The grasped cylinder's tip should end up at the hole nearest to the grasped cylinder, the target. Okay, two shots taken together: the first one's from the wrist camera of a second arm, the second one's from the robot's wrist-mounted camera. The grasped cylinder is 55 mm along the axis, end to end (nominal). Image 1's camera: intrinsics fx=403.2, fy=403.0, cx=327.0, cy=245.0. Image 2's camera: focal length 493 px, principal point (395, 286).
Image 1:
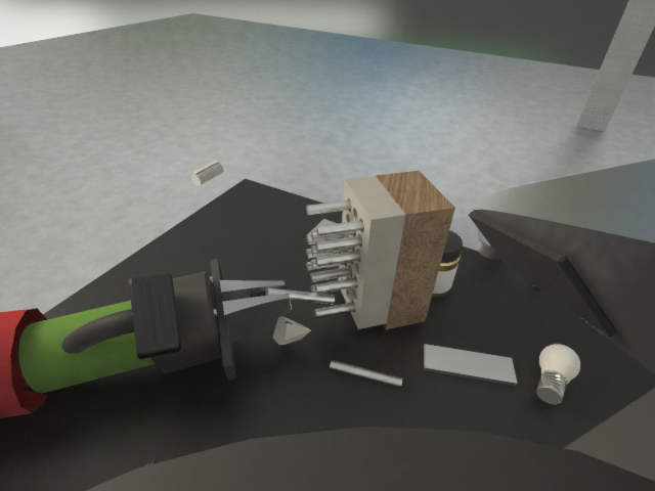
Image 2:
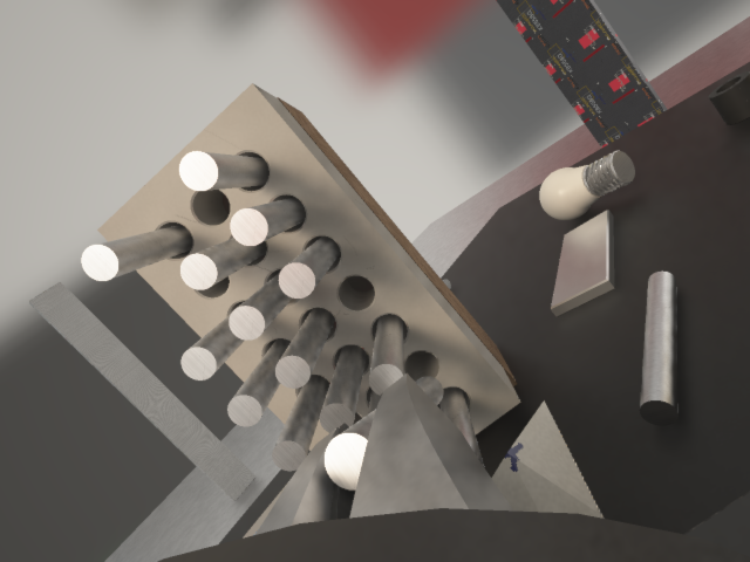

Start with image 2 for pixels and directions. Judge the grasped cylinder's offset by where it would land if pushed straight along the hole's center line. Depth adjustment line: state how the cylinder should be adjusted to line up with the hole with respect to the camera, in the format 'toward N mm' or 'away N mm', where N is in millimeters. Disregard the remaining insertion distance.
away 1.9 mm
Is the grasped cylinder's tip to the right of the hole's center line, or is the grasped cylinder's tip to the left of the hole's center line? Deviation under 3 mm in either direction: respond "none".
none
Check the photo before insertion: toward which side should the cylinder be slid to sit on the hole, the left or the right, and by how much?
The left, 0.9 mm
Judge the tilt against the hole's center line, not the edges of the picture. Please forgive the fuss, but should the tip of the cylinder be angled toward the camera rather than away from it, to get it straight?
Yes
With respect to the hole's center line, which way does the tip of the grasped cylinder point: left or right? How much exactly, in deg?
right, 12°
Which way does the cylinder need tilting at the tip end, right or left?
Left
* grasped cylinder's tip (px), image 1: (332, 299)
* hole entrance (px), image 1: (354, 294)
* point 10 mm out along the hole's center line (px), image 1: (342, 296)
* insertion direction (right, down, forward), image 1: [0.96, -0.15, 0.24]
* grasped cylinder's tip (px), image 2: (428, 391)
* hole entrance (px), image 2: (421, 368)
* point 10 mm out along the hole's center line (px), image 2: (423, 383)
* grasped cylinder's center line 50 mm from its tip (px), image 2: (362, 451)
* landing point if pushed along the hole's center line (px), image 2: (424, 361)
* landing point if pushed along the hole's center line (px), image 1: (355, 295)
